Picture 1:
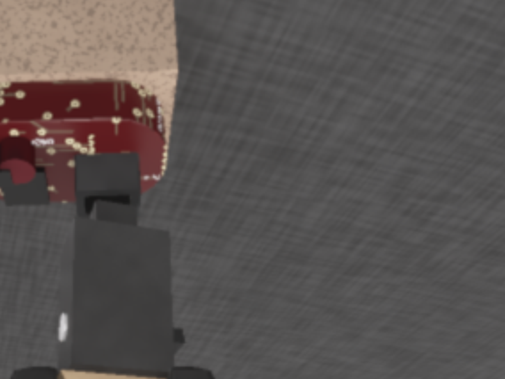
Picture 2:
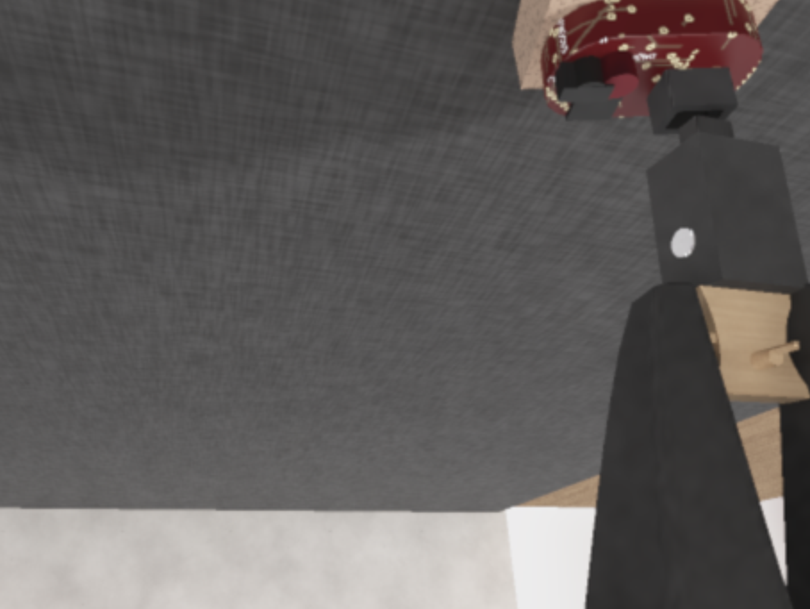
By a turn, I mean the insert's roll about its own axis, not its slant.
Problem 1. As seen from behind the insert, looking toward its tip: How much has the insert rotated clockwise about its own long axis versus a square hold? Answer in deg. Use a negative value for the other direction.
15
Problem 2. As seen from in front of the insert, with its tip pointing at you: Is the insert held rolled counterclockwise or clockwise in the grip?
Counterclockwise
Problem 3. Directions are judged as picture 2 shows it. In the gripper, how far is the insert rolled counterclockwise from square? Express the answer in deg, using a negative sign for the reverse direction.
-15
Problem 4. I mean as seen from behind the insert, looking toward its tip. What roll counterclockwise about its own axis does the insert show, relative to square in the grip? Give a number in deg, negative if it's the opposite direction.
-15
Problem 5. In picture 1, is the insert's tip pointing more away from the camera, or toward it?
Away
